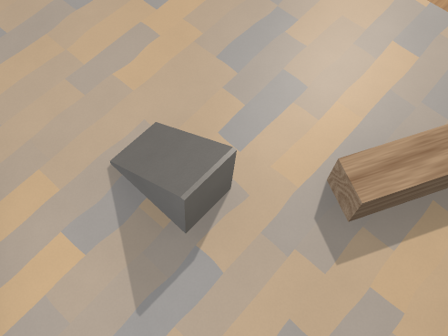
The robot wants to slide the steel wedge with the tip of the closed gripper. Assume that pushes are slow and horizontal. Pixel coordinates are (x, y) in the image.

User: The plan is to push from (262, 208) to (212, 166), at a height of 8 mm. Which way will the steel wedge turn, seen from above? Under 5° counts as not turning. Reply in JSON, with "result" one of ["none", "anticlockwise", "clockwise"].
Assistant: {"result": "anticlockwise"}
